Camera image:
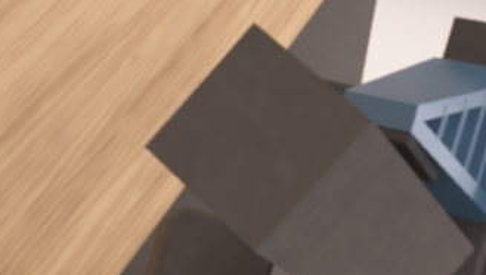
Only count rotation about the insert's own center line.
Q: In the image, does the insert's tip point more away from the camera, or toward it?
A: toward
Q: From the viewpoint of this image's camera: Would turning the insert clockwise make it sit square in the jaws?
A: no
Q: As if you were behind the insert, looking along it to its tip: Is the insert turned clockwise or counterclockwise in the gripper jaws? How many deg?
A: counterclockwise, 26 degrees
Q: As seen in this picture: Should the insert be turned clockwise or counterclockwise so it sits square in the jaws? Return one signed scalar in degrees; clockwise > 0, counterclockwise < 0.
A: -26
